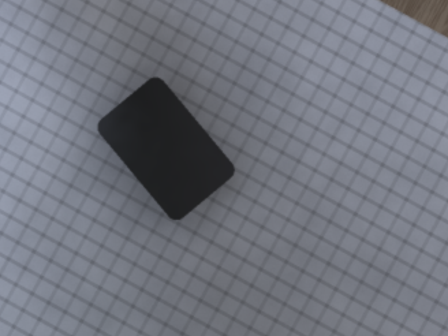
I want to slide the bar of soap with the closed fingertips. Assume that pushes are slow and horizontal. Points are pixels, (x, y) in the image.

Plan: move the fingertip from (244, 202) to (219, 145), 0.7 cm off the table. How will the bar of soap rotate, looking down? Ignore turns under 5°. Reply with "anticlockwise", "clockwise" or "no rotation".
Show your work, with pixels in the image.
In the image, it goes mostly up.
The center of mass is at (166, 149).
The push's line passes right of the center of mass.
Pushing up, right of the center of mass, turns it counterclockwise.
Answer: anticlockwise
